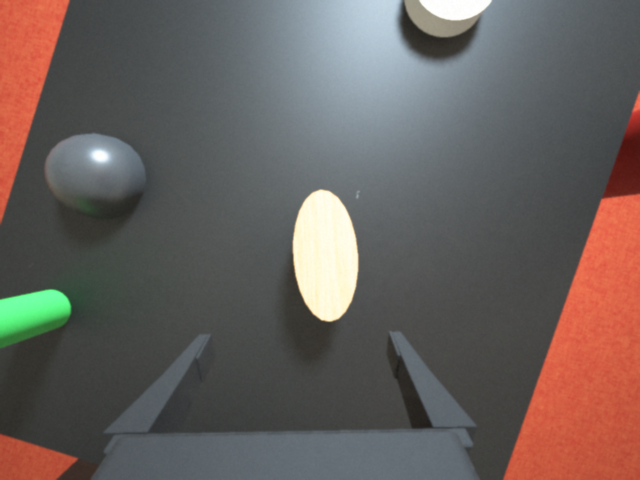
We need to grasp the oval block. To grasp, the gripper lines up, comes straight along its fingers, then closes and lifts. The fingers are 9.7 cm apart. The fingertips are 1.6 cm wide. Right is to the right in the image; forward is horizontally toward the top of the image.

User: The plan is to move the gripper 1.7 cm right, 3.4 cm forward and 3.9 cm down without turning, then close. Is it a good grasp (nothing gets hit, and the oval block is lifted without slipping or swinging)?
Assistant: No.

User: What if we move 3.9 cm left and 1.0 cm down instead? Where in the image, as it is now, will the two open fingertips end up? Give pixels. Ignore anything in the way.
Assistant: (154, 337) and (317, 335)

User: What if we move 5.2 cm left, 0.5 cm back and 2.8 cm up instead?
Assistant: (73, 383) and (289, 379)

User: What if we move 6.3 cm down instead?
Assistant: (245, 311) and (366, 309)

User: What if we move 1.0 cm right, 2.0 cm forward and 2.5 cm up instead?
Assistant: (213, 325) and (422, 322)

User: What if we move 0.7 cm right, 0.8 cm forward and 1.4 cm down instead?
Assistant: (234, 322) and (393, 320)

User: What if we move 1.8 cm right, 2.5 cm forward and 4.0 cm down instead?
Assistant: (261, 285) and (397, 283)

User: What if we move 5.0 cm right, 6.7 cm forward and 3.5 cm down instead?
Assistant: (305, 226) and (445, 224)

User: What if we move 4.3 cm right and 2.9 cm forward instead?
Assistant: (291, 292) and (464, 290)
